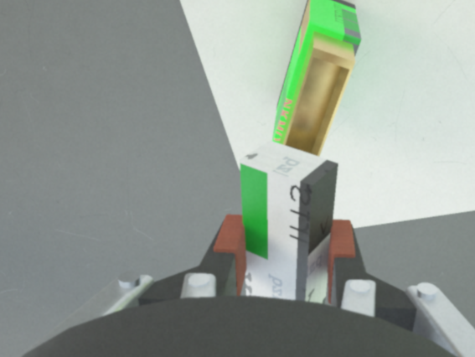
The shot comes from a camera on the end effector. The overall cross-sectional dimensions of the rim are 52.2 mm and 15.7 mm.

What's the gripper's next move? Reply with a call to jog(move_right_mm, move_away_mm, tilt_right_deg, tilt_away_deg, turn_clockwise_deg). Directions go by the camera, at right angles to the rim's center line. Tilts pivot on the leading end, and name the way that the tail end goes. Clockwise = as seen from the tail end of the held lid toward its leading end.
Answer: jog(2.7, -8.1, 30, 3, 16)
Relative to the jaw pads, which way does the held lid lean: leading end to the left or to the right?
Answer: Right
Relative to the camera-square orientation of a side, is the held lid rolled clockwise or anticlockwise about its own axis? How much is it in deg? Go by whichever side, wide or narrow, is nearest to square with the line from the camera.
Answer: 32.9° anticlockwise
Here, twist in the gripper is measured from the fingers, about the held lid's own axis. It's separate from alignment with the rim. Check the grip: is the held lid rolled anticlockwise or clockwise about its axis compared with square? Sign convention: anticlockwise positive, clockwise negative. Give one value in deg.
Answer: -0.7
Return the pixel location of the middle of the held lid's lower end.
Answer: (299, 237)
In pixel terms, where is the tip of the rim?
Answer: (311, 120)
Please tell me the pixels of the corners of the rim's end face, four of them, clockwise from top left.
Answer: (313, 47), (355, 61), (310, 179), (274, 169)
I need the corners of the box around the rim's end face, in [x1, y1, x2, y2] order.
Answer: [274, 47, 355, 179]
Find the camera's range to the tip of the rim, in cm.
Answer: 19.0 cm
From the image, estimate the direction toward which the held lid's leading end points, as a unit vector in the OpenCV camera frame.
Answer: [0.49, -0.52, 0.70]
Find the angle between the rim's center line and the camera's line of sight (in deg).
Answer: 26.3
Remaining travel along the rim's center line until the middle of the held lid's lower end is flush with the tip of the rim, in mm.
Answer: 61.0 mm
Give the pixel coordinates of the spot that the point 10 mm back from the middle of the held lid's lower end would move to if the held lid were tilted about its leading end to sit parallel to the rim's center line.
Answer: (298, 260)
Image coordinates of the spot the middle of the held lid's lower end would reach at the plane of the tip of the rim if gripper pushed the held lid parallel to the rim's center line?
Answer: (304, 138)
